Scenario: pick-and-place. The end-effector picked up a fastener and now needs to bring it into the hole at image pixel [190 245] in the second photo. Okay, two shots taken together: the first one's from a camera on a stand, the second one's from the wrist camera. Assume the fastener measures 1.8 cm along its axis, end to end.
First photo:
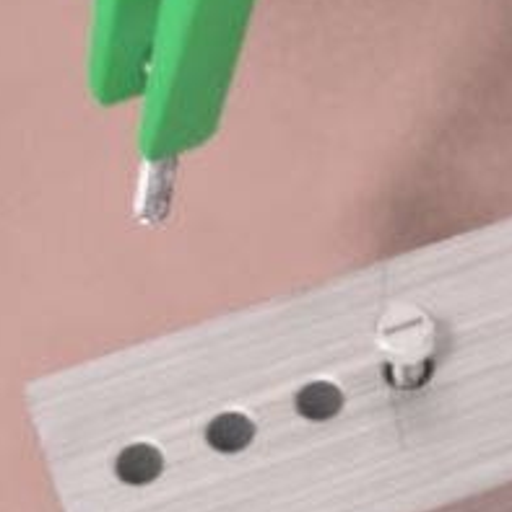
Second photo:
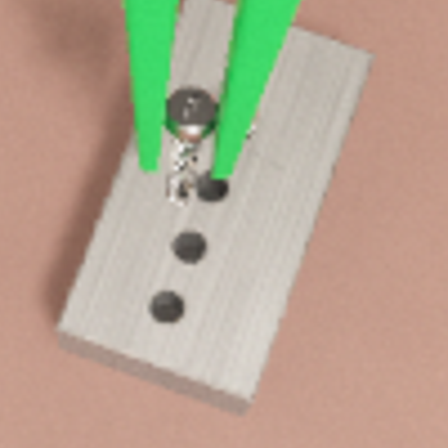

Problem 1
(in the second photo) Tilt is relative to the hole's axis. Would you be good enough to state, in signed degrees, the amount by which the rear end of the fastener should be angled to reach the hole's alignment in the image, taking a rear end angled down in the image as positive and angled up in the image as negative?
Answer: +16°

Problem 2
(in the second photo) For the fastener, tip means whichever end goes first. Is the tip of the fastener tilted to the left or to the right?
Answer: The tip is tilted to the left.

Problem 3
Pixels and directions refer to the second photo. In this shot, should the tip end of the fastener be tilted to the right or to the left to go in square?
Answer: It should be tilted to the right.

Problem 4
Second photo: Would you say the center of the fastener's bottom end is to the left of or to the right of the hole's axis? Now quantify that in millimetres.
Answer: 2.8 mm left

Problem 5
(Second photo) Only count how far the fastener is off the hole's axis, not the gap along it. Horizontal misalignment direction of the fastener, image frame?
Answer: left

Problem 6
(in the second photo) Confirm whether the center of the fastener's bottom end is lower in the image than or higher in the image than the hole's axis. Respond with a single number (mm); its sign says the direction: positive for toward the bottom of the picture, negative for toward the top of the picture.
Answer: 2.0

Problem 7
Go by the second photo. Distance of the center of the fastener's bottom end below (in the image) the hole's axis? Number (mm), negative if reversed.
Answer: 2.0
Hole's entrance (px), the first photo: (230, 429)
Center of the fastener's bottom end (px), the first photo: (150, 212)
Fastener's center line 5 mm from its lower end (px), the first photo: (158, 172)
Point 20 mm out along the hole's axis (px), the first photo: (207, 313)
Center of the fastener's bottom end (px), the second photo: (179, 195)
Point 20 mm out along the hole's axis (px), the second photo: (197, 209)
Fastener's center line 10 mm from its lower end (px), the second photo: (185, 149)
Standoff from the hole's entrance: 34.6 mm
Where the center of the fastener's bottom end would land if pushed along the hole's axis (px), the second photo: (169, 259)
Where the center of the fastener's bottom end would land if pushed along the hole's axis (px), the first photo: (195, 423)
